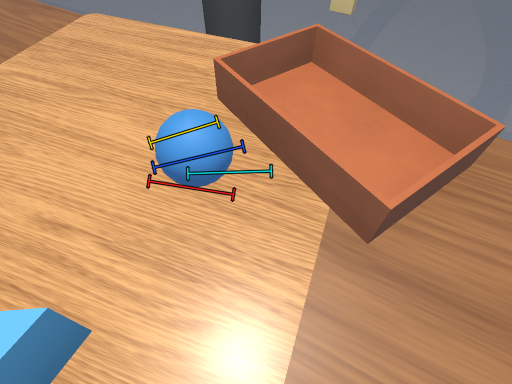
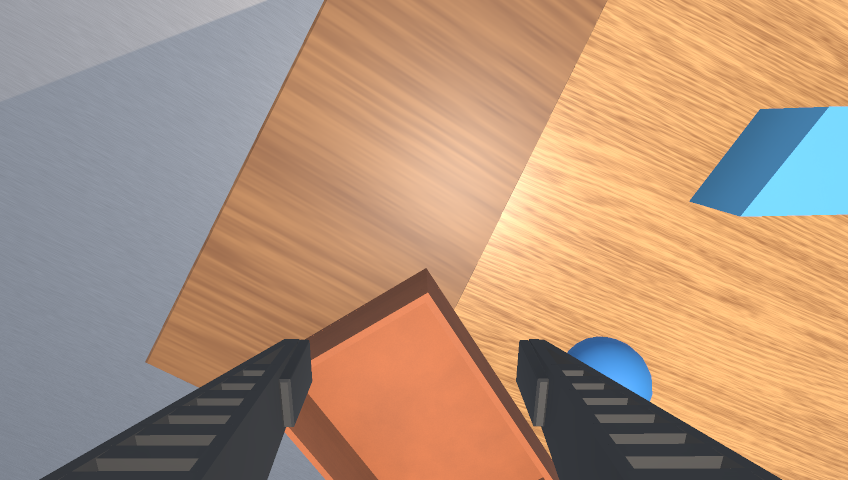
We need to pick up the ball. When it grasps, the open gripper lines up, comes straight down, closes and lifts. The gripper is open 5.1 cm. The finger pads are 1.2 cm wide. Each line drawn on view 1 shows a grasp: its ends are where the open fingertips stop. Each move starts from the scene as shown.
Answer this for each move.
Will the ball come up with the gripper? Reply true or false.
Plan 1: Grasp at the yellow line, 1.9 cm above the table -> false
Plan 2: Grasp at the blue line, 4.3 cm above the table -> false
